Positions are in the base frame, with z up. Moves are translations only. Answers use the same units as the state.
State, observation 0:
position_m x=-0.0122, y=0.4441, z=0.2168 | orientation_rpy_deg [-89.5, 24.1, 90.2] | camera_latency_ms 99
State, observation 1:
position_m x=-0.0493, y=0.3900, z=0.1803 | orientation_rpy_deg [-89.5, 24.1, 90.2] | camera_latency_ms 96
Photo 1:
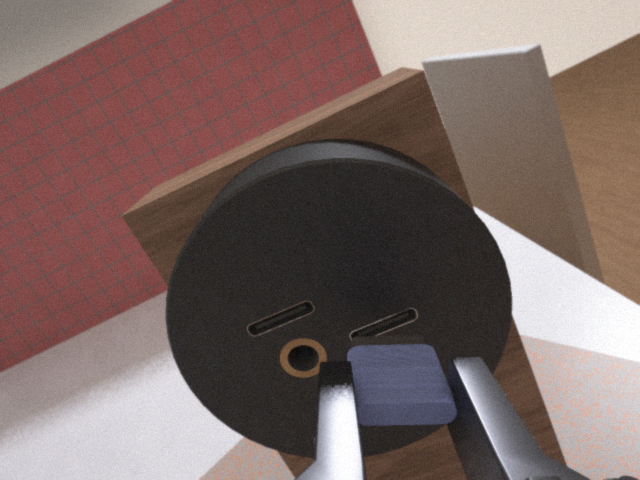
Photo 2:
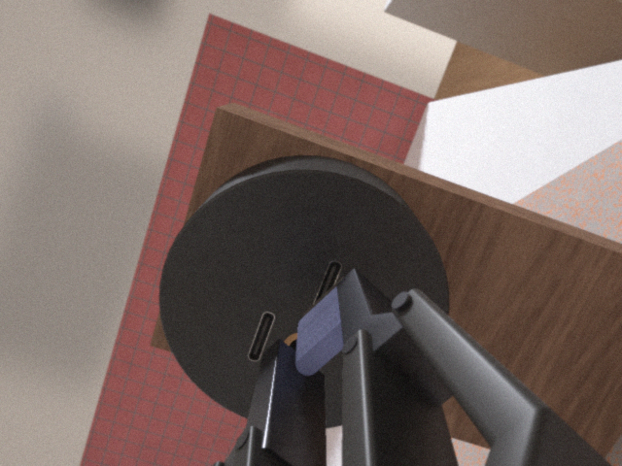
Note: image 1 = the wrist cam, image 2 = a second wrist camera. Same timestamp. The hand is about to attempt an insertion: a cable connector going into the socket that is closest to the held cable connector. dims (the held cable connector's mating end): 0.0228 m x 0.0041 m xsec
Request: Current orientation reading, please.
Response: [-89.5, 24.1, 90.2]
